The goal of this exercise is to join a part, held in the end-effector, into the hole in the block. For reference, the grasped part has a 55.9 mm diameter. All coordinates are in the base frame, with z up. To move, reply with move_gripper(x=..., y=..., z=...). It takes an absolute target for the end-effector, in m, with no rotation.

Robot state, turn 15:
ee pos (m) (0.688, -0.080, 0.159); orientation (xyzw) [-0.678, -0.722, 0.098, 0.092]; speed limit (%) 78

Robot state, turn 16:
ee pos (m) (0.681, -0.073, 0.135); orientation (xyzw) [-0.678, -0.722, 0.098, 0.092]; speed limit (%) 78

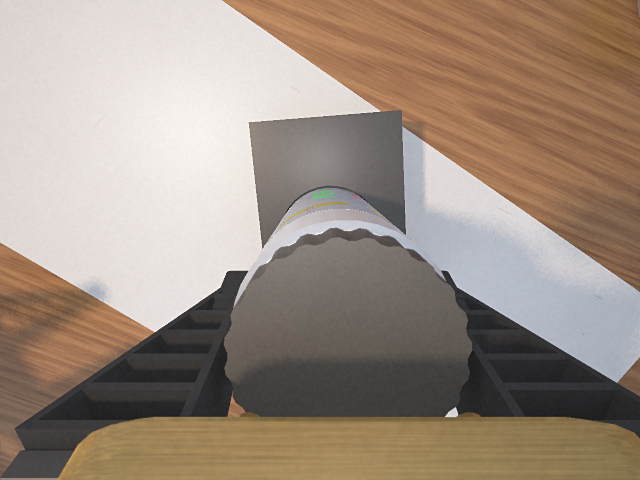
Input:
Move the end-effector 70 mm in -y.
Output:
move_gripper(x=0.681, y=-0.143, z=0.135)
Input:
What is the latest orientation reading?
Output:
[-0.678, -0.722, 0.098, 0.092]
